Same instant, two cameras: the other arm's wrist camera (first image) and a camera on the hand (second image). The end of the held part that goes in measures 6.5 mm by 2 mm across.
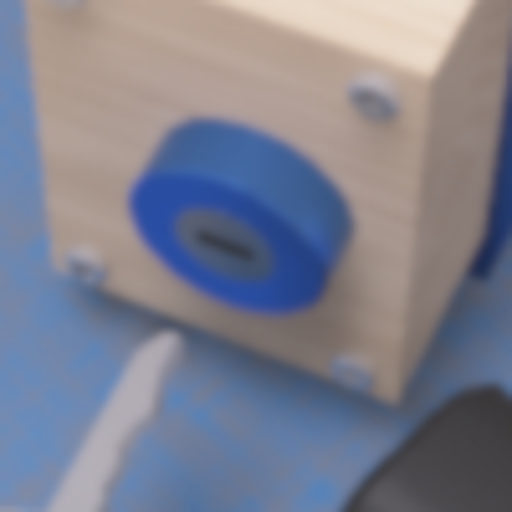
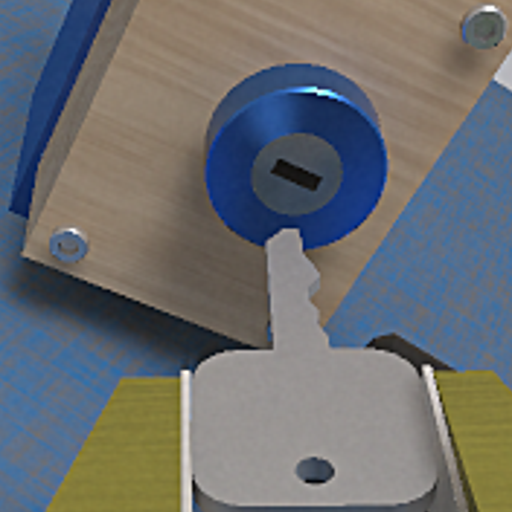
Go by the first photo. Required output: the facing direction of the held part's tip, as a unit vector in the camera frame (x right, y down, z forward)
[0.45, -0.79, 0.42]
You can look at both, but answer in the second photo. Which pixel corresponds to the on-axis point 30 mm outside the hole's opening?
[314, 298]
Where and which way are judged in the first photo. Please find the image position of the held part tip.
[175, 338]
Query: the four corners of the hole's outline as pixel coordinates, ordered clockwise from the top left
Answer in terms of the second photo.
[278, 157], [323, 177], [314, 192], [270, 172]
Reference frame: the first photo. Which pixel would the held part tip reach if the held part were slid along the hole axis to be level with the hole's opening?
[221, 257]
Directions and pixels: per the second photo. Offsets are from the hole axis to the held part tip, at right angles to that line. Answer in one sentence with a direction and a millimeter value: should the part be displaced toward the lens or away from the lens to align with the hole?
It should be displaced 2.0 mm toward the lens.
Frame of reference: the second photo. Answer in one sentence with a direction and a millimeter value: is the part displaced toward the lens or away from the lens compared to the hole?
It is displaced 2.0 mm away from the lens.
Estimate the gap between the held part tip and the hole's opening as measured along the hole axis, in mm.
12.0 mm
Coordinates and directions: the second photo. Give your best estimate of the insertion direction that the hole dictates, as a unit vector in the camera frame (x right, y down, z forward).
[-0.01, -0.66, 0.75]
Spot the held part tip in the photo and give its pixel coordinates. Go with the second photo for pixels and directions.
[289, 235]
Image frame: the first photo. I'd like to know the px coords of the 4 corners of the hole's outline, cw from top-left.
[197, 228], [252, 250], [252, 262], [197, 241]
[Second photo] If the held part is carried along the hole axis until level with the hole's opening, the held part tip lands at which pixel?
[284, 190]
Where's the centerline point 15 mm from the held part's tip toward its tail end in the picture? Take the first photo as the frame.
[115, 446]
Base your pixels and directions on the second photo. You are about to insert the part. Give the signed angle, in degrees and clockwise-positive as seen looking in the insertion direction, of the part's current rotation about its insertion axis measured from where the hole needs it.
-27°
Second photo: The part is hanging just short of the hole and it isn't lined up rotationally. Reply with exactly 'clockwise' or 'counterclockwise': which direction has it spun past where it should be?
counterclockwise
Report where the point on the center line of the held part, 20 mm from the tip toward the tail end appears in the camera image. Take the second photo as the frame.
[299, 328]
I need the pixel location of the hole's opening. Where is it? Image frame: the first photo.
[224, 245]
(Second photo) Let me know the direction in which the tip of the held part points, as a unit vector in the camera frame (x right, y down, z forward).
[0.00, -0.68, 0.73]
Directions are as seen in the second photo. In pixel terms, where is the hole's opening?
[296, 175]
